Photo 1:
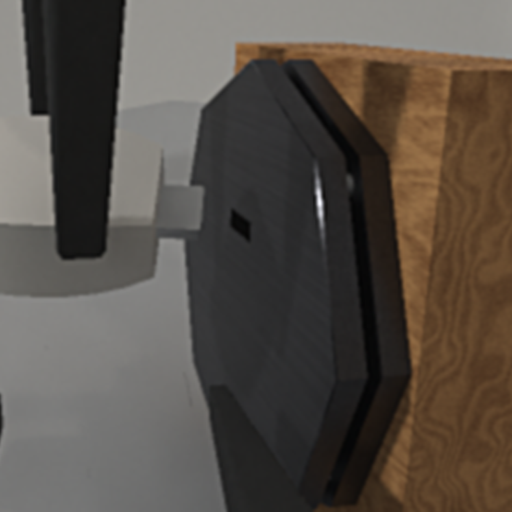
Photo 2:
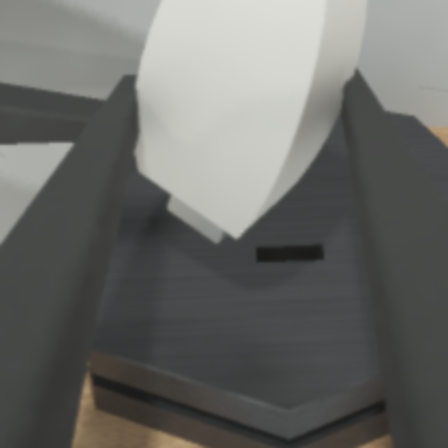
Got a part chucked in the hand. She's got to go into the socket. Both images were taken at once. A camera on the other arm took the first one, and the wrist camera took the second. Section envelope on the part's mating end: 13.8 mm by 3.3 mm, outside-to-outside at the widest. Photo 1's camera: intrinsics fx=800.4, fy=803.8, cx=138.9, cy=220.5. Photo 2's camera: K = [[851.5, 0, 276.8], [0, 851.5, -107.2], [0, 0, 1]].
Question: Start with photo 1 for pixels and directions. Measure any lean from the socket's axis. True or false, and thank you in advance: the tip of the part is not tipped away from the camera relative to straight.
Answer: True
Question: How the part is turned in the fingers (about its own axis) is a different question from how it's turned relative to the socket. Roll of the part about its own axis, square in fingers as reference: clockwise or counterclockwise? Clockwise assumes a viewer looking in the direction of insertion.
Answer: clockwise
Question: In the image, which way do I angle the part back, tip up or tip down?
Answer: Tip up
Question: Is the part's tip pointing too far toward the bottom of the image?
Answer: Yes
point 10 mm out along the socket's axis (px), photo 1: (202, 226)
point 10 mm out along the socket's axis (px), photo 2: (288, 217)
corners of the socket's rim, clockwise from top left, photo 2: (255, 246), (323, 244), (324, 260), (255, 262)
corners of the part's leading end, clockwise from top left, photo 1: (203, 187), (203, 197), (200, 238), (200, 229)
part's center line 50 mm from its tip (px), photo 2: (264, 20)
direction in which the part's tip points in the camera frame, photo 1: [0.99, 0.05, -0.11]
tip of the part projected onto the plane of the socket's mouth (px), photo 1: (270, 210)
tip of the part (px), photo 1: (202, 212)
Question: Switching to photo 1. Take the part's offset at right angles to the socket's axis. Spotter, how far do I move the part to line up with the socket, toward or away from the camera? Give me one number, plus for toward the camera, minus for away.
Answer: -21.5 mm
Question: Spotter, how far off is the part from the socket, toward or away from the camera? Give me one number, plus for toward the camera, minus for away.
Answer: +21.5 mm
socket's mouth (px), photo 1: (240, 224)
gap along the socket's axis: 16.3 mm
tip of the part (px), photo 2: (196, 223)
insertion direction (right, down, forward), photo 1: [0.98, -0.04, 0.21]
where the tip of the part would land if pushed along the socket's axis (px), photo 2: (200, 284)
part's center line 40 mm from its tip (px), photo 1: (27, 204)
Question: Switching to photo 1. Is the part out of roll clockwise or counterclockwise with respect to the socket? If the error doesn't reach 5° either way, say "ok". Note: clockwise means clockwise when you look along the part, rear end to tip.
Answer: clockwise
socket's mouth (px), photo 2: (289, 253)
